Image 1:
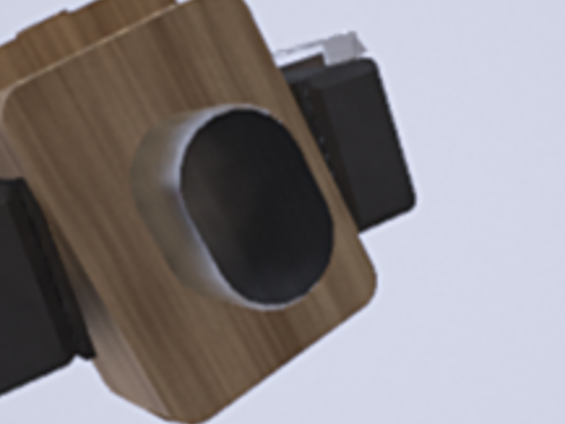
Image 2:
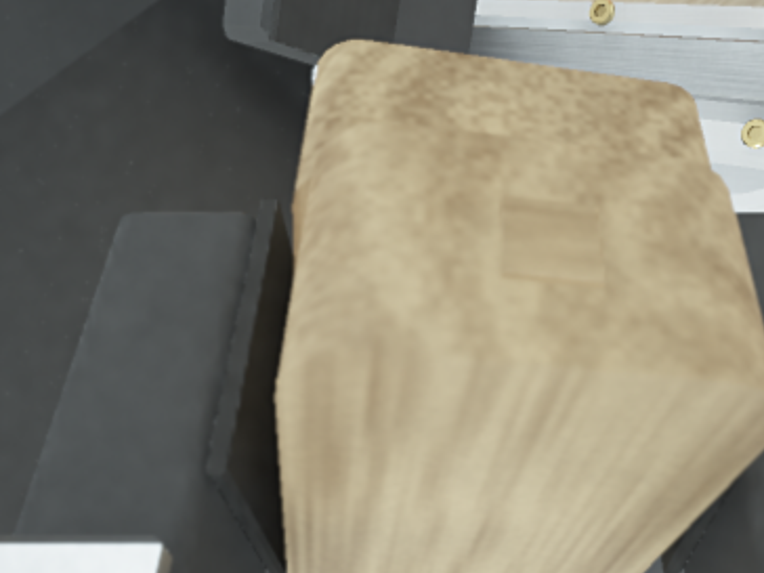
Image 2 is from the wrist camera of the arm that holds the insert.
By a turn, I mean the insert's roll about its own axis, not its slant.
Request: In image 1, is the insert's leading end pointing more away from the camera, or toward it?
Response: toward

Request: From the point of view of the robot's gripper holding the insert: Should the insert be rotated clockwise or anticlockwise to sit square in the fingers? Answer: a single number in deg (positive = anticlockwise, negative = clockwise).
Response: 9

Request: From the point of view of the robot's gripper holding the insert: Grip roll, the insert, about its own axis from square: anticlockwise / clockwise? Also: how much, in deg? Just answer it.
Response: 9° clockwise

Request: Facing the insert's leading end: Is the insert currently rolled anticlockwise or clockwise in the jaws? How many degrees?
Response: 9° anticlockwise
